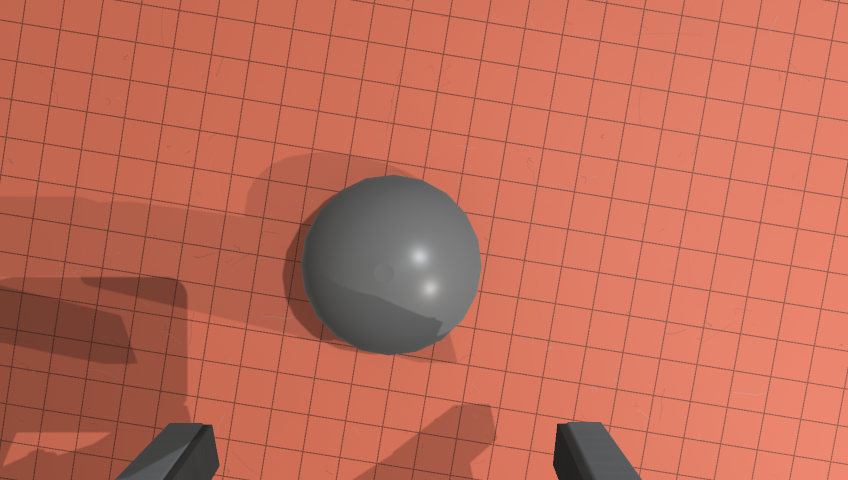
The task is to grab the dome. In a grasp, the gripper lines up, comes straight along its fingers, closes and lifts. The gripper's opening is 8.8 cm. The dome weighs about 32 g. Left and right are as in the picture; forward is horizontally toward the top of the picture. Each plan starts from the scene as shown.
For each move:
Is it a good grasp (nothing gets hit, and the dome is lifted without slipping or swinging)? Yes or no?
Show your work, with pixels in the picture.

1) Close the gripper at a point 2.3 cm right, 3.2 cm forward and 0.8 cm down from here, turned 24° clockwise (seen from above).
Open fingertips: [325, 251] and [613, 376]
Their height above the table: 2.3 cm
Way in: a finger hits the dome at [316, 268].
Answer: No

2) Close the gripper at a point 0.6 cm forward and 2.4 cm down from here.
Open fingertips: [255, 384] and [529, 383]
Their height above the table: 0.7 cm
Way in: clear.
Between the pads: nothing. They close 0.4 cm to the side of it.
Answer: No
